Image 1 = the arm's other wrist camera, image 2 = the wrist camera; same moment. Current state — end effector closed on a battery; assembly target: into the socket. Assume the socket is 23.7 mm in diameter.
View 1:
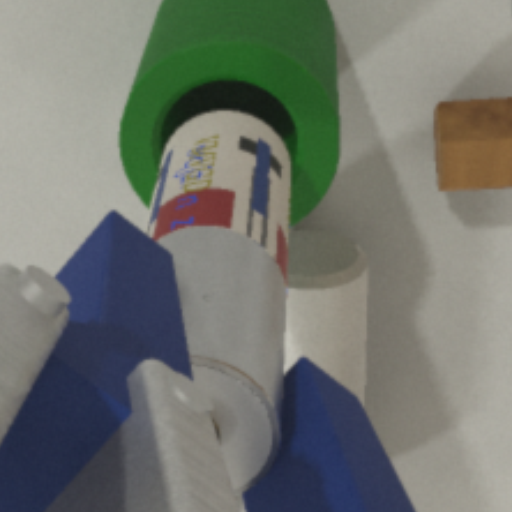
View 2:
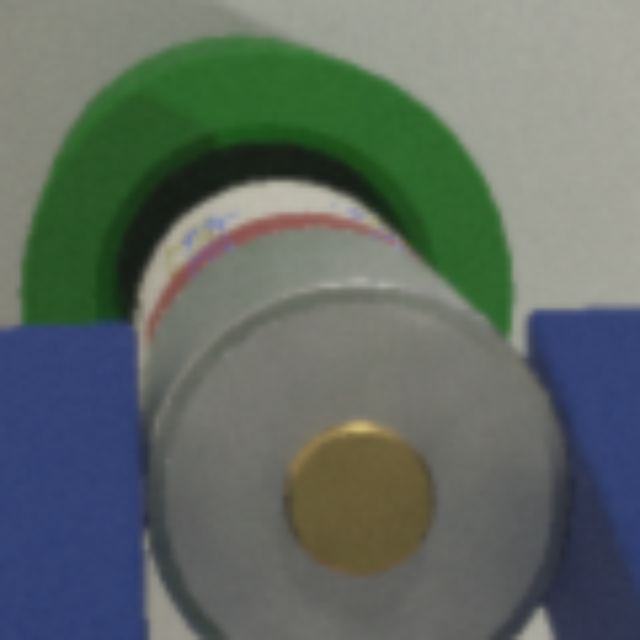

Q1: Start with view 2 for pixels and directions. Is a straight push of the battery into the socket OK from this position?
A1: Yes. It's lined up and straight, so push it straight in.
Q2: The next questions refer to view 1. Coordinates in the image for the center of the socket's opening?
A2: [227, 146]
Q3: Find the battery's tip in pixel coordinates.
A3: [225, 169]
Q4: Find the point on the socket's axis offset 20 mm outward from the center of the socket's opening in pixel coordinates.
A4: [220, 199]
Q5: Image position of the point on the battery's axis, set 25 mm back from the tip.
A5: [215, 242]
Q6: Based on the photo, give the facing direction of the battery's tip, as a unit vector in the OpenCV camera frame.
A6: [0.16, -0.45, 0.88]
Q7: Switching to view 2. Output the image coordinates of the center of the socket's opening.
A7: [266, 295]
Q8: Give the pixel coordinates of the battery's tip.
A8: [279, 324]
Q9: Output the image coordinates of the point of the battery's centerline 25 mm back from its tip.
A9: [301, 371]
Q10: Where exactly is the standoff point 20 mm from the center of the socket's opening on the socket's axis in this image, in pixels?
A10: [281, 326]
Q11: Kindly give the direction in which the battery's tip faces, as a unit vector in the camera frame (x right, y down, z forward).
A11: [0.02, -0.04, 1.00]
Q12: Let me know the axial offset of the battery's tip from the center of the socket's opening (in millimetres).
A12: 11
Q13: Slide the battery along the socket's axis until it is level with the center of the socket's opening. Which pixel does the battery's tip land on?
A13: [272, 307]
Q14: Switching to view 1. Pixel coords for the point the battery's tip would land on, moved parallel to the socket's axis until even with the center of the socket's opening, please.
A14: [229, 141]
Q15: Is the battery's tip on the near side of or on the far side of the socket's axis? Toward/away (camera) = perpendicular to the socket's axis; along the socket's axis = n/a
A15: near side
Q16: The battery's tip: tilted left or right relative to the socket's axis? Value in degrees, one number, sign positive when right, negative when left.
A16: 0.0
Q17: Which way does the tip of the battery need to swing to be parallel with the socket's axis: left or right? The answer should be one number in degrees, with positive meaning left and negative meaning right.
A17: 0.0
